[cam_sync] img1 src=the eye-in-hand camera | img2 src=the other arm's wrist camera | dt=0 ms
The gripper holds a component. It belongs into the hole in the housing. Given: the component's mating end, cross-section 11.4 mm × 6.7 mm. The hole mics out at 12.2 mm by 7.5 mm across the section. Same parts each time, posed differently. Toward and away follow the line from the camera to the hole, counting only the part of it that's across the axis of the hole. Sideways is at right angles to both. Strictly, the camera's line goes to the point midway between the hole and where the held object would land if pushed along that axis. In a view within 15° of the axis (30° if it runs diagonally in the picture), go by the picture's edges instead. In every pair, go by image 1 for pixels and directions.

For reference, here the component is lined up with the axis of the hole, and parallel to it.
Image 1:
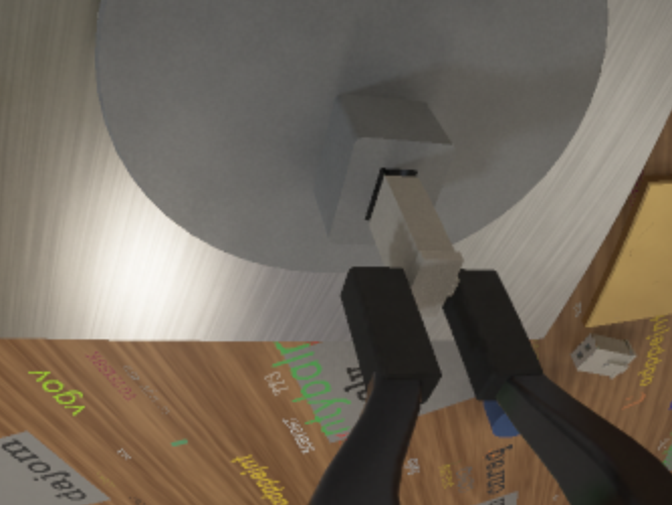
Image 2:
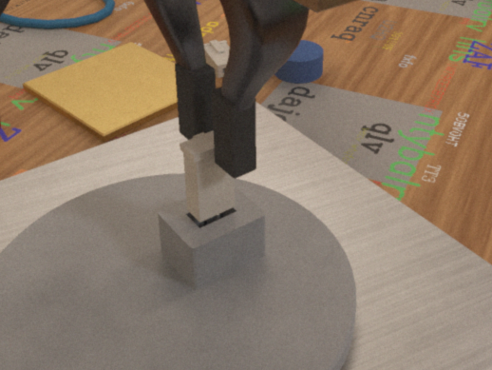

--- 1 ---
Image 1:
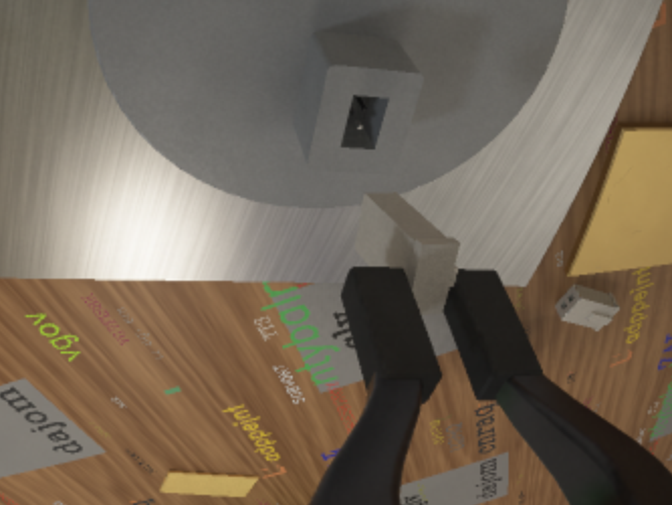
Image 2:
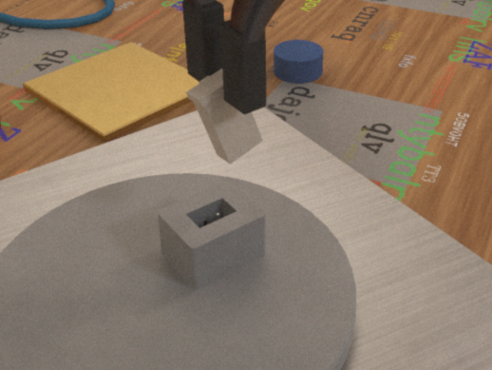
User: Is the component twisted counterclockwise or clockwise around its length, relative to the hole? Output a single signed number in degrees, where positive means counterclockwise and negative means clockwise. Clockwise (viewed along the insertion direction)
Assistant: 0.0
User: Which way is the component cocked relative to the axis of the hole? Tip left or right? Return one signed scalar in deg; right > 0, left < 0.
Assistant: -14.6
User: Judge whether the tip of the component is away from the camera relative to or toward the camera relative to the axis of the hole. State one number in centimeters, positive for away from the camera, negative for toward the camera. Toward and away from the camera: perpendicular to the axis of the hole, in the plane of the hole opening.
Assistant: 0.82
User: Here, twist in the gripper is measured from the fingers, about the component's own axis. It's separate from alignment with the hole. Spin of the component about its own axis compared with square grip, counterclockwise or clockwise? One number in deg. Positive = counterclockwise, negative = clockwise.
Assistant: 1.0
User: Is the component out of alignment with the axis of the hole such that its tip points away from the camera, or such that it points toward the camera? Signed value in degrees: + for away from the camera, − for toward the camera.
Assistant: 10.1
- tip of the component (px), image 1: (374, 220)
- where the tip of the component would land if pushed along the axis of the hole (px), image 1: (352, 163)
